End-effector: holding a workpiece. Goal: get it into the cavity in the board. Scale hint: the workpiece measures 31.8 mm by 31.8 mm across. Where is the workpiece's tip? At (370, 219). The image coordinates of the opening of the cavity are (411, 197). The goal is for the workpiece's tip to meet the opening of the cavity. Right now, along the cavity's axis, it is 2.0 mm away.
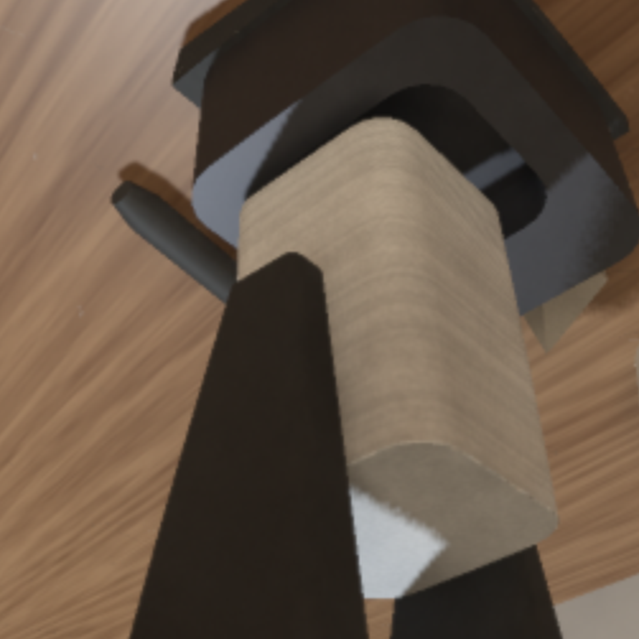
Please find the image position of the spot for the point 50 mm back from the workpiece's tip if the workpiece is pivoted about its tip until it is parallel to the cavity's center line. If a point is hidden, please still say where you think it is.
(395, 505)
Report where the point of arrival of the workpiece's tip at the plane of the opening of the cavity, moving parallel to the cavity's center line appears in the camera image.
(369, 210)
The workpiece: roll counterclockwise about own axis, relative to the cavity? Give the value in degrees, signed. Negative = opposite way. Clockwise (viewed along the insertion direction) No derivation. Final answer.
0
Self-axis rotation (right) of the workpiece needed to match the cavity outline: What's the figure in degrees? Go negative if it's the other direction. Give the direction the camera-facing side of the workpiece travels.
0
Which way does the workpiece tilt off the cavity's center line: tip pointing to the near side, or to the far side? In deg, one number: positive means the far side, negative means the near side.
-1
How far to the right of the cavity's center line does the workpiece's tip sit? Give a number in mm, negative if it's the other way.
-6.6
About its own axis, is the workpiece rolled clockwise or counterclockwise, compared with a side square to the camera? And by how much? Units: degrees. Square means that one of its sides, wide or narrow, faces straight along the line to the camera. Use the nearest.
counterclockwise, 36°
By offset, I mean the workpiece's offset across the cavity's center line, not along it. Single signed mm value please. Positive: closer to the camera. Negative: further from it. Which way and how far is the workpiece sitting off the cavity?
-1.7
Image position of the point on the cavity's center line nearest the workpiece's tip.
(412, 206)
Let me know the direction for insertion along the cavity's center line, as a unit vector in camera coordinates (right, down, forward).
[-0.06, -0.77, 0.64]
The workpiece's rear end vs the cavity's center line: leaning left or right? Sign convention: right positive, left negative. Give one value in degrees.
0
